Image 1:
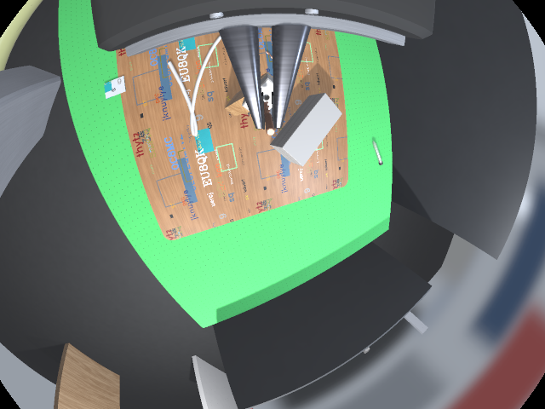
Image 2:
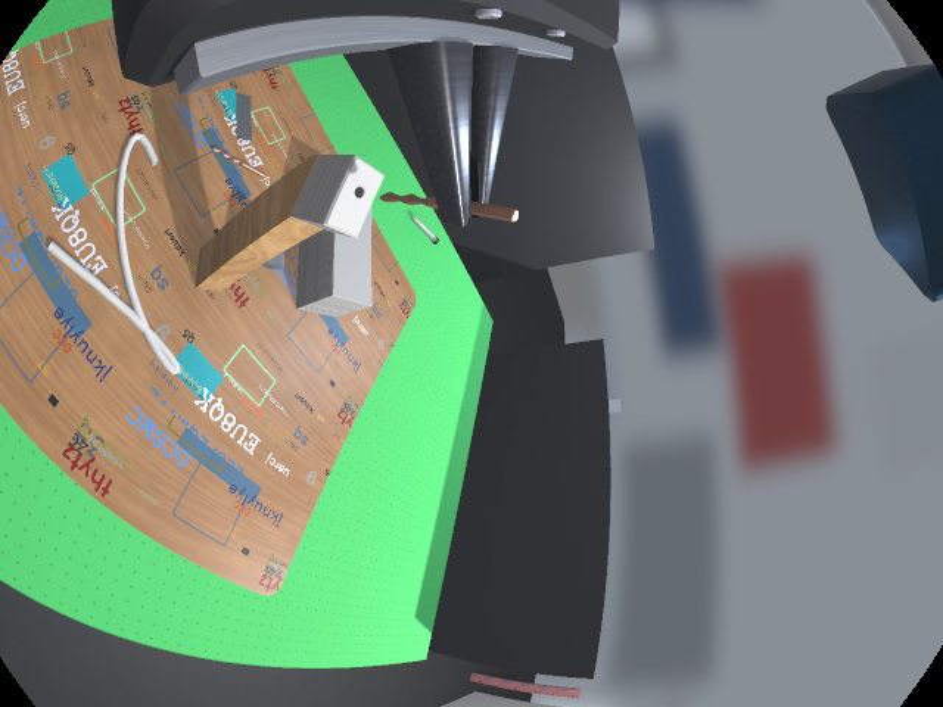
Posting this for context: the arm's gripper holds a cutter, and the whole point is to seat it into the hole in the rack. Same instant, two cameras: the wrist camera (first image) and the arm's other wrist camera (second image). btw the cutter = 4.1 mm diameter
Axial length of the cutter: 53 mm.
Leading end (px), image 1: (265, 102)
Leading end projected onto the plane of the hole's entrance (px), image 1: (265, 97)
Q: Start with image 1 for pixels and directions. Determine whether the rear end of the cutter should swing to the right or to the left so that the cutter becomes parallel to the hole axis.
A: Left
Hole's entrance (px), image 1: (266, 97)
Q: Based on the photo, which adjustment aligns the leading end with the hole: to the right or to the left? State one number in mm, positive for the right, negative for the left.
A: 0.5
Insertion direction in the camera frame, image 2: [-0.82, -0.41, 0.40]
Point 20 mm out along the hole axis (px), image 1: (266, 105)
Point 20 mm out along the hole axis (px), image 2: (394, 197)
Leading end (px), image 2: (383, 196)
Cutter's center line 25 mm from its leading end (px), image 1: (267, 113)
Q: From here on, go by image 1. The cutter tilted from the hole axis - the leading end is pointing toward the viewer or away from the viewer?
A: Away
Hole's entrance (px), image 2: (359, 192)
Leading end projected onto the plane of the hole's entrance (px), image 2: (358, 192)
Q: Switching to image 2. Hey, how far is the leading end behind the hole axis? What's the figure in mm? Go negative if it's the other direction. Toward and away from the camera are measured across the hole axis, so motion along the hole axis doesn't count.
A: -0.5
